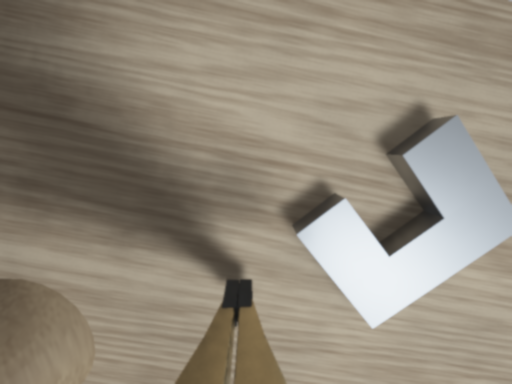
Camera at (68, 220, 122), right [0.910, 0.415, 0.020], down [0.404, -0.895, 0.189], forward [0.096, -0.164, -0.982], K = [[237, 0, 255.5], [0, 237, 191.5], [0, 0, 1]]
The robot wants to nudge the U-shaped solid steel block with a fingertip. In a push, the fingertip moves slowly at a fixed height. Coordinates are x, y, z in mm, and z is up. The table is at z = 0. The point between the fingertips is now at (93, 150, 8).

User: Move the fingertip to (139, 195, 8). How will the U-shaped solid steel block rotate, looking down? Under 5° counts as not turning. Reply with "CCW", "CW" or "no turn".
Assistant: no turn

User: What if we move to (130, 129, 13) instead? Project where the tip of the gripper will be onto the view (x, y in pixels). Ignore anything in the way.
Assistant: (286, 352)

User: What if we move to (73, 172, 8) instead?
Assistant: (221, 238)
